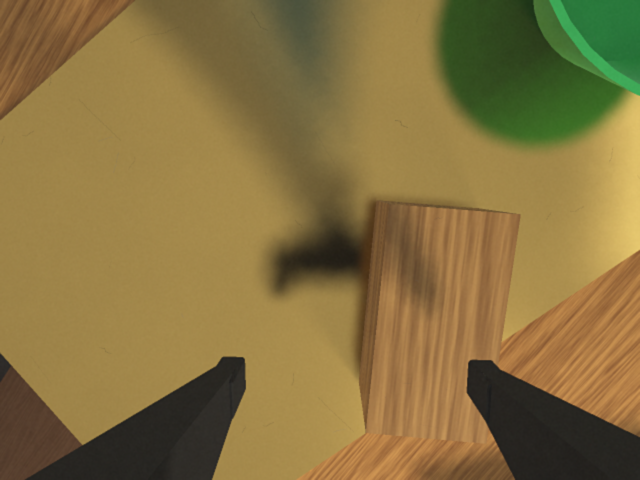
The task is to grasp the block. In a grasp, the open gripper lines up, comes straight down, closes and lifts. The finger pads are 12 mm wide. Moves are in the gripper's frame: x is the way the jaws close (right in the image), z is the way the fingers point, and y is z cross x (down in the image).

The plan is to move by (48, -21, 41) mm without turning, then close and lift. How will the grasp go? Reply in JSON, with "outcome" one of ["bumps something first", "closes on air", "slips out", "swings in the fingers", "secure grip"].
{"outcome": "secure grip"}

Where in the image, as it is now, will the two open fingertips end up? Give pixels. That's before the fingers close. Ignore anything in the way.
(355, 297) and (536, 298)

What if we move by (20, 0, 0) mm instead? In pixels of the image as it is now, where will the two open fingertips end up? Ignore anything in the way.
(294, 374) and (517, 377)

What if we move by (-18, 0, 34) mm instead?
(224, 340) and (405, 342)

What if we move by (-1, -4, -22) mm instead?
(228, 393) and (487, 397)

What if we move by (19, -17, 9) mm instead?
(292, 327) and (505, 329)

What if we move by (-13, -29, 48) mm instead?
(240, 277) and (412, 278)

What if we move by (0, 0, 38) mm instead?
(262, 337) and (440, 339)
